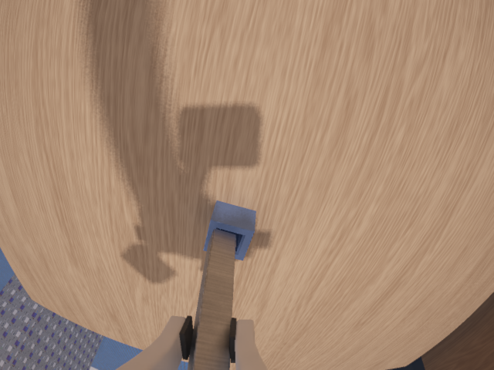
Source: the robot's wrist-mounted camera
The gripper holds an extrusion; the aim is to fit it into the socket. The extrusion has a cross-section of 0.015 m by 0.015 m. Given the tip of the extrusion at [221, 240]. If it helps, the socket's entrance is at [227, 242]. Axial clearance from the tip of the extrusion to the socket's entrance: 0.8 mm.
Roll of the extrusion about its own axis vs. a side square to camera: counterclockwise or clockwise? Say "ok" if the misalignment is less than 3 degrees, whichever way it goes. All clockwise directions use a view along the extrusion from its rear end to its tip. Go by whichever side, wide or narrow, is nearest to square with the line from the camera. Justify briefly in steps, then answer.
Across its tip, its midline runs from [210, 236] to [232, 243]
Square to the camera, that would run from [210, 238] to [233, 241]
So it's rolled about 12° clockwise
Answer: clockwise
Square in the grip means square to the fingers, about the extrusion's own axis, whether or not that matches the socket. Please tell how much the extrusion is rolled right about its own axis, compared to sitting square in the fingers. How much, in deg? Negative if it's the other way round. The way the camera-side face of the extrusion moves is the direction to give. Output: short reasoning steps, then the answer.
Across its tip, its midline runs from [210, 236] to [232, 243]
Square in the fingers, that would run from [210, 239] to [233, 240]
So it's rolled about 20° right
Answer: +20
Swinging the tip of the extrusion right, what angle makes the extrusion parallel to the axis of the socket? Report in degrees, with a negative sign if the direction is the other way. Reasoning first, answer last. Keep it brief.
Tip at [221, 240]
50 mm back along its center line: [214, 305]
If it were straight, that would be at [207, 304]
The difference has a component of 6.6 px right
At about 2.02 px/mm, that's 6.6 / 2.02 = 3.3 mm
Its rear end leans asin(3.3 / 50) = 4° that way, so its tip points left
Answer: +4
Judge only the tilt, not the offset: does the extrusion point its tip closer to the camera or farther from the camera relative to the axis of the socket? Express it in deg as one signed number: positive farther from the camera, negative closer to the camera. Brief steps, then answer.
If it were straight, the extrusion would be seen about 43° from end-on
It's seen about 42° from end-on
Its rear end leans 43 - 42 = 1° closer to the camera, so its tip points farther from the camera
Answer: +1
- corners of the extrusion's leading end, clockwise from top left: [213, 228], [236, 234], [229, 250], [207, 244]
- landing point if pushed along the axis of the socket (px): [222, 239]
